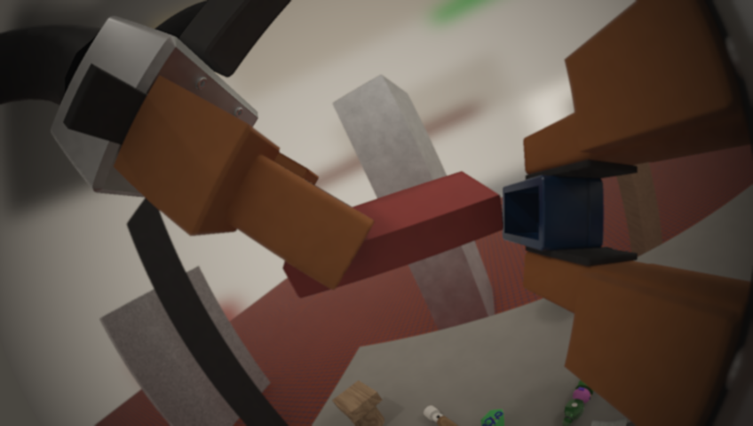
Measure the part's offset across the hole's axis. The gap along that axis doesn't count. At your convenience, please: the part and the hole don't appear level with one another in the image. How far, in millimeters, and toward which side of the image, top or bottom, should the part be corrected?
Toward the bottom, 5.8 mm

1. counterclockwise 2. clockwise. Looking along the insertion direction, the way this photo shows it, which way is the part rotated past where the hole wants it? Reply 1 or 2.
2

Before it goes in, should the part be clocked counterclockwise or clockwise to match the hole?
counterclockwise

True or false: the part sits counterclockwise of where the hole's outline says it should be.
False.

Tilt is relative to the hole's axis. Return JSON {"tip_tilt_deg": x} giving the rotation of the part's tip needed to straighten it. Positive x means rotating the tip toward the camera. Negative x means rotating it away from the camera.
{"tip_tilt_deg": 8}

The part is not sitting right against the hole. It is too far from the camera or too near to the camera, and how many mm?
Too far from the camera, by 9.7 mm.

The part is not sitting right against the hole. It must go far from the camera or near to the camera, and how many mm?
Near to the camera, by 9.7 mm.

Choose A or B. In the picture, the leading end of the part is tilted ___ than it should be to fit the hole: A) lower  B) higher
B

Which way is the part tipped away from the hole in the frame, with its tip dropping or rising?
rising

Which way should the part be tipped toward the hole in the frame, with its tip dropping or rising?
dropping

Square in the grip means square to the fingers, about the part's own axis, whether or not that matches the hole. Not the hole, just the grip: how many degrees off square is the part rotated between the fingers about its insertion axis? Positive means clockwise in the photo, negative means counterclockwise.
24°

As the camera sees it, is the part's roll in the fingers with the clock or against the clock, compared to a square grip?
with the clock

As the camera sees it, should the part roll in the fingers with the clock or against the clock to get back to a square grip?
against the clock
